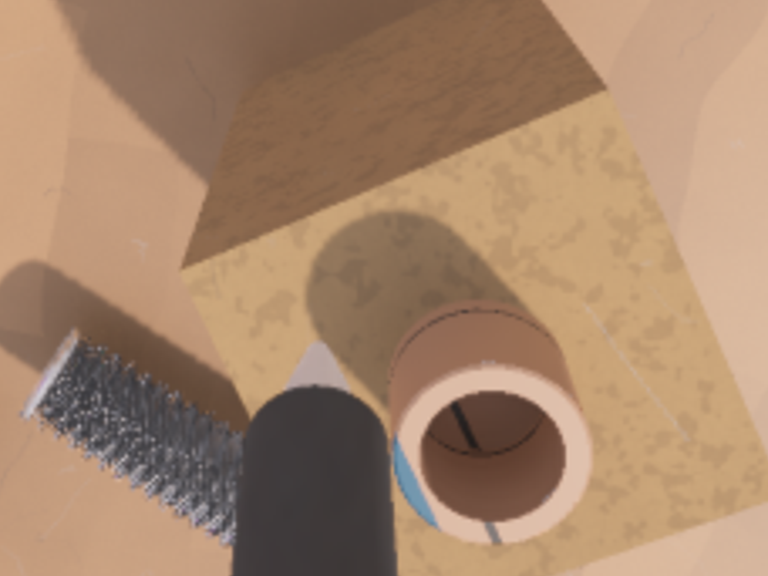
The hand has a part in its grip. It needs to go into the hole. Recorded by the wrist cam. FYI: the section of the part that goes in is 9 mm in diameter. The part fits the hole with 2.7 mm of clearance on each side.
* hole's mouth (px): [491, 457]
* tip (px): [318, 350]
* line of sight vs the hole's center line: 24°
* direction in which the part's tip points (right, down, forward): [0.16, -0.34, 0.93]
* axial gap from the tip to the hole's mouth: 16 mm
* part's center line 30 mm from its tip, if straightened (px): [308, 493]
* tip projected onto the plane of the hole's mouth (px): [322, 294]
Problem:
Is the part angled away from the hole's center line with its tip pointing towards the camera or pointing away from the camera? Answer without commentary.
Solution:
towards
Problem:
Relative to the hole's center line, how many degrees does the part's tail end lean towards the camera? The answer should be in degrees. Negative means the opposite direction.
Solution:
-4
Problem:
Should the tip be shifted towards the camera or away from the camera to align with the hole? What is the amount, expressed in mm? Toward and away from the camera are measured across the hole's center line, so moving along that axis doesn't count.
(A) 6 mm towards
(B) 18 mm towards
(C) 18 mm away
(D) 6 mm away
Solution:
C
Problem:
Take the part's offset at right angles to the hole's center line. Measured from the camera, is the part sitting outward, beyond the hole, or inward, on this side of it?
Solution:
Inward
